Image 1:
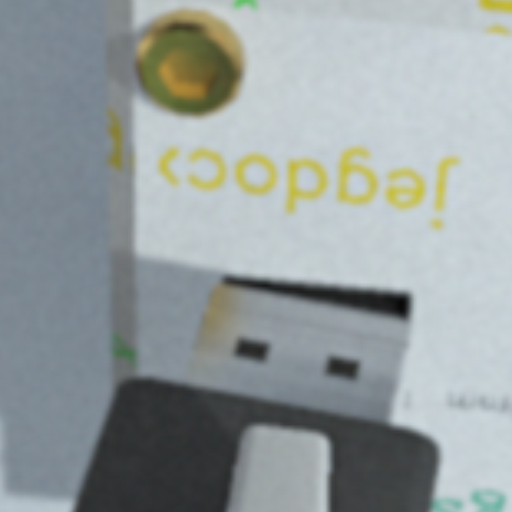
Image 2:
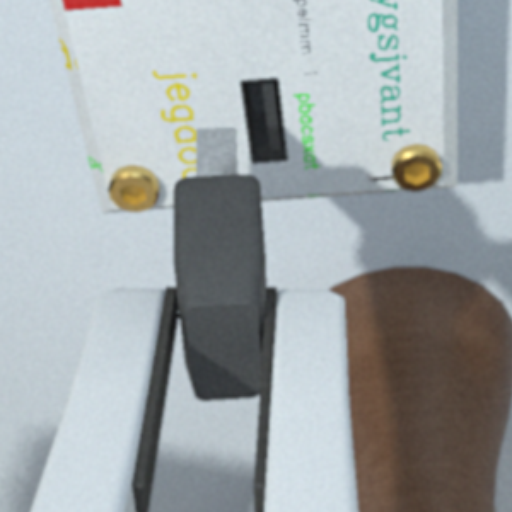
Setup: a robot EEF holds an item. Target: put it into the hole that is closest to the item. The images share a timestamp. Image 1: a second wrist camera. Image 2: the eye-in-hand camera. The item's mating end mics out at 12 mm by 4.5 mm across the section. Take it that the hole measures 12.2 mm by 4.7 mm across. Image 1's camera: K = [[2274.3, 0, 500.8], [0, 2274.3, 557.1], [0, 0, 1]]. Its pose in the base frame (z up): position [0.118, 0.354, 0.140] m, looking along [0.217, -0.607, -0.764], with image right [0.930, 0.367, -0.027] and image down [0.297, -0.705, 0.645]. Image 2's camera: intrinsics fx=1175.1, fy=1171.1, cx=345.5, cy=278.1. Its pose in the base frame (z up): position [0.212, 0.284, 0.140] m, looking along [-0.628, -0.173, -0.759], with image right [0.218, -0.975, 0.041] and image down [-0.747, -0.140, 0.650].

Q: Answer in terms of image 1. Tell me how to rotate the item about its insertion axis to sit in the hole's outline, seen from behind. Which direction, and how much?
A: Counterclockwise, 5 degrees

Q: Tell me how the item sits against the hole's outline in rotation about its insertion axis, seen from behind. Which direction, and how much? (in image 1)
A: Clockwise, 5 degrees

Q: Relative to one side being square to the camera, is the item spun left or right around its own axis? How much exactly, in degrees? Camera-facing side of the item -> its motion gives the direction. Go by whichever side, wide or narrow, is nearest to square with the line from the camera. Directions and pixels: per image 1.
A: left, 5 deg

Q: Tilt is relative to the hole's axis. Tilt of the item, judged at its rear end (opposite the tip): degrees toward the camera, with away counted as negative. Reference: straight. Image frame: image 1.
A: -3°

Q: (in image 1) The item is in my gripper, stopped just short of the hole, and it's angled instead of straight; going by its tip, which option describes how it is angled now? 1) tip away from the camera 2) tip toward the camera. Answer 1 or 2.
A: 2

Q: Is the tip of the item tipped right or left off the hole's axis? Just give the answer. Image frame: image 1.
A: right

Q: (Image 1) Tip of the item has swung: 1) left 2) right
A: 2

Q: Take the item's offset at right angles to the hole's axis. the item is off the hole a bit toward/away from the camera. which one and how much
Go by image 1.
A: toward, 5.2 mm
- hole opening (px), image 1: [316, 313]
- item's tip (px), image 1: [308, 329]
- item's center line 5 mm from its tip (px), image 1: [295, 381]
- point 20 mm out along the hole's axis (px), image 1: [285, 508]
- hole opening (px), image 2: [264, 121]
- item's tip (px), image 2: [218, 168]
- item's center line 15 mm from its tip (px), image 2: [221, 255]
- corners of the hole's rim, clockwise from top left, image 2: [239, 80], [279, 77], [288, 161], [251, 164]
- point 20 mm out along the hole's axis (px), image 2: [262, 221]
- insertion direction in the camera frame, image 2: [-0.04, -0.65, 0.76]
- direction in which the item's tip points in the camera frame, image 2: [-0.10, -0.69, 0.71]
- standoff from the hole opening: 9.4 mm
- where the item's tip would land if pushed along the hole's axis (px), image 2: [221, 124]
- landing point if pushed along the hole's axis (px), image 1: [322, 244]
